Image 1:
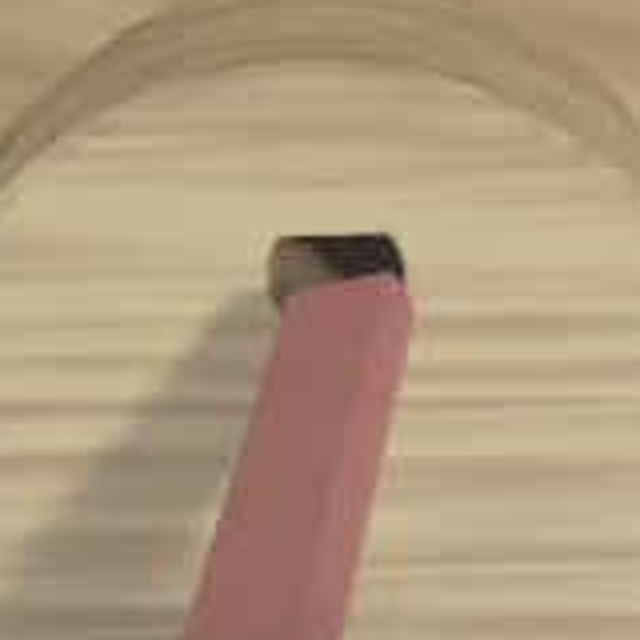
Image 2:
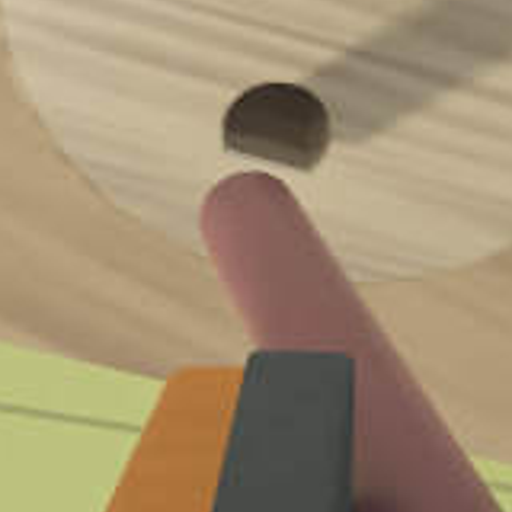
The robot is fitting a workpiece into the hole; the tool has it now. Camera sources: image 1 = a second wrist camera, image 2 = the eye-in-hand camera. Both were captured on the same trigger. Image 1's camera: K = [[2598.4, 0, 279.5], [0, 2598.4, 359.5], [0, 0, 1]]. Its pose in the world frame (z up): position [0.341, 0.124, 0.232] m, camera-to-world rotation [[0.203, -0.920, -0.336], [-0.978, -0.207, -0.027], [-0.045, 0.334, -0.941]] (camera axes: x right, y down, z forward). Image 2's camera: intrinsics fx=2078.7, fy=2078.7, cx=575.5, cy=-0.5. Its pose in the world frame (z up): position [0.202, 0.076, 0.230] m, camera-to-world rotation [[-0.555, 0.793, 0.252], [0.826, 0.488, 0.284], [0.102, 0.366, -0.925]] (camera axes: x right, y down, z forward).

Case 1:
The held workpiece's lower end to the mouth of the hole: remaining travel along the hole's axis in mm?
15 mm
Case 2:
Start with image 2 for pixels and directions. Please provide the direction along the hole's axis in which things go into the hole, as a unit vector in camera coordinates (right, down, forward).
[-0.10, -0.37, 0.93]
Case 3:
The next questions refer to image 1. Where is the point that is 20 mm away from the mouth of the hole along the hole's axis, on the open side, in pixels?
(328, 366)
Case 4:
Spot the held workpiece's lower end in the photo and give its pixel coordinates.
(351, 309)
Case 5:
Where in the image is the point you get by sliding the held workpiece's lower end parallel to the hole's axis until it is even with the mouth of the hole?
(355, 248)
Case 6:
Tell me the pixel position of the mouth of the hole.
(335, 278)
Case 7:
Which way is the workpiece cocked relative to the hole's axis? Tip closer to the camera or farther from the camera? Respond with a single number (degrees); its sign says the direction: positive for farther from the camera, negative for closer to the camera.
-15
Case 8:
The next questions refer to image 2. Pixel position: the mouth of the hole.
(277, 133)
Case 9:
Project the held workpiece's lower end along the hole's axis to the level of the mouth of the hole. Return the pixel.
(254, 149)
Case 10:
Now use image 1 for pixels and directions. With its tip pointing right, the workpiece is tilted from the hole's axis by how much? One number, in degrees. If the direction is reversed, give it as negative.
6
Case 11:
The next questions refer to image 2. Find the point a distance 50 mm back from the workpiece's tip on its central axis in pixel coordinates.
(359, 415)
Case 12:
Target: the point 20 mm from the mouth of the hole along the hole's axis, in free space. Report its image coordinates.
(270, 227)
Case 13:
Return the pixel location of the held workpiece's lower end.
(248, 217)
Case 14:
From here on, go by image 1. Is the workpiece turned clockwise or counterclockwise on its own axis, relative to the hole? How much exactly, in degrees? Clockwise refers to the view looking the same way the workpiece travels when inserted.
counterclockwise, 16 degrees
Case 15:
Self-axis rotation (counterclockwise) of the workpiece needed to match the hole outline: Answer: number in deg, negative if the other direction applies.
-16
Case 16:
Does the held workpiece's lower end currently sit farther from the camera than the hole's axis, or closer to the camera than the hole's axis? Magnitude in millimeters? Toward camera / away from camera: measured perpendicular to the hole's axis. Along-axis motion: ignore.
closer, 2 mm
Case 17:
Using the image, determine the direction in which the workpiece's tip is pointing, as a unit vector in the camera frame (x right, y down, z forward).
[0.17, -0.55, 0.82]
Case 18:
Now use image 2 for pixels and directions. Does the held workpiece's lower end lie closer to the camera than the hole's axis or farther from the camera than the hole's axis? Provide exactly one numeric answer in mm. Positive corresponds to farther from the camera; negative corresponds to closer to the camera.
2
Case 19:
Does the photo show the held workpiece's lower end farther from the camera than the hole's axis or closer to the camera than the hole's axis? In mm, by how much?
farther, 2 mm
